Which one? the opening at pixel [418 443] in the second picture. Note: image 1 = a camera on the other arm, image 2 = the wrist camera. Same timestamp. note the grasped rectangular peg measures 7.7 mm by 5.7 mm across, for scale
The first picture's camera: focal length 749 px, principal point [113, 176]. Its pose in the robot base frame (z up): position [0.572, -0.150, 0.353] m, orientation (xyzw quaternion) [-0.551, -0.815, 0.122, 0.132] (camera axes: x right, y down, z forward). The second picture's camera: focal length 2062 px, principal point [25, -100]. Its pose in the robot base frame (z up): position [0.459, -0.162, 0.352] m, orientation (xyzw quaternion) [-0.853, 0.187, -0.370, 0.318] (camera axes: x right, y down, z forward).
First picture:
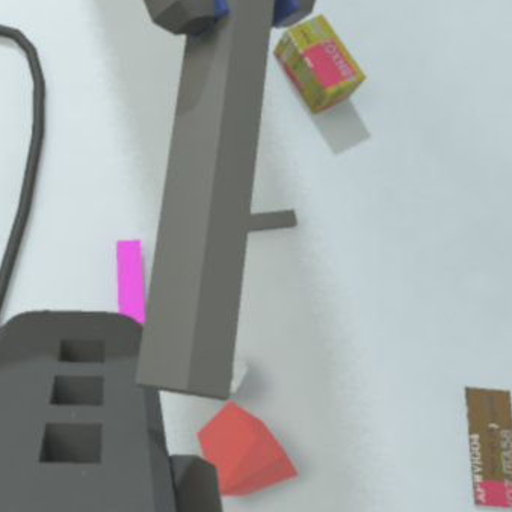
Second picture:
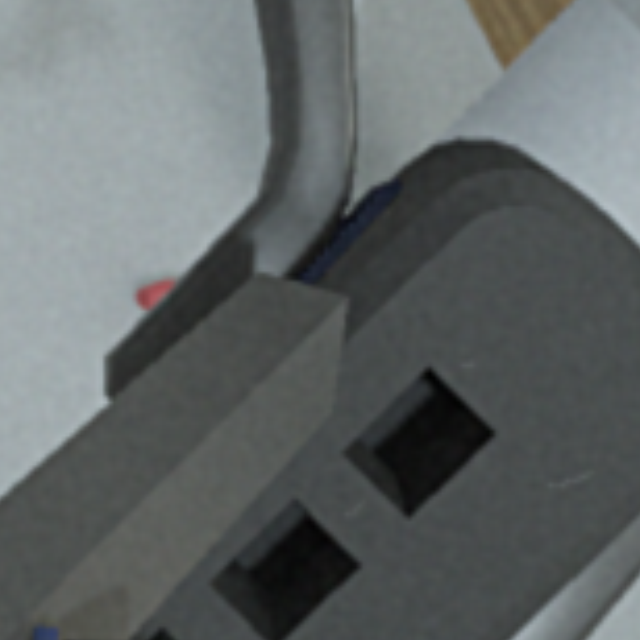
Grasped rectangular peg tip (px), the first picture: [181, 393]
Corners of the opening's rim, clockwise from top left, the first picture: [45, 422], [102, 424], [101, 463], [38, 462]
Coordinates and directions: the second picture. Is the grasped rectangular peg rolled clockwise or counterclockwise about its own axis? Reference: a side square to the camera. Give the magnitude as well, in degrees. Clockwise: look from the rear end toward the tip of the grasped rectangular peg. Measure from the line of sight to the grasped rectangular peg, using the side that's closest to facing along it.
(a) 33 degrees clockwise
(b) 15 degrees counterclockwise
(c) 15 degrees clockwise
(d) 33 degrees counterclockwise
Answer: d
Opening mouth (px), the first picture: [72, 442]
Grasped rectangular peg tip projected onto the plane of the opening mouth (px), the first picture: [179, 443]
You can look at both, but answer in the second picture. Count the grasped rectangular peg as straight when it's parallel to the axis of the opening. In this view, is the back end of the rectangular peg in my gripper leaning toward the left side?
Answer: Yes
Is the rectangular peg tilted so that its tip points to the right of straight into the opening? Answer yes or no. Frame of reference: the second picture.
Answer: yes
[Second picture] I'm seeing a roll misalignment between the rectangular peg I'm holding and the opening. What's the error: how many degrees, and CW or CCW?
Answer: 35° CCW
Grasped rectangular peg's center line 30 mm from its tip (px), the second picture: [73, 561]
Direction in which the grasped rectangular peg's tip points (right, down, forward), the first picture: [-0.16, 0.95, -0.27]
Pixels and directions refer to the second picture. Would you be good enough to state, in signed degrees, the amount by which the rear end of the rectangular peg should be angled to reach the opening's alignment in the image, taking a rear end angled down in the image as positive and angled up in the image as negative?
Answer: -11°
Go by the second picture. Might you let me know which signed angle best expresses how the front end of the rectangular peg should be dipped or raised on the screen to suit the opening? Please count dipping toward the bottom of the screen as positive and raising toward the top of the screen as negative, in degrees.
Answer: +11°
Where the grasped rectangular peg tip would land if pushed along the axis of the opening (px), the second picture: [295, 323]
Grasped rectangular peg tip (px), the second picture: [297, 339]
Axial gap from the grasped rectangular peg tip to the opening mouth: 5 mm
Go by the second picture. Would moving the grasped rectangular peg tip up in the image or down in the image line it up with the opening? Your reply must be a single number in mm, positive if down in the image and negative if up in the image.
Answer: 7
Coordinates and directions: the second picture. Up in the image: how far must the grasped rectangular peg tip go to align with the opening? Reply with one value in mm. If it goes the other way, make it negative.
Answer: -7
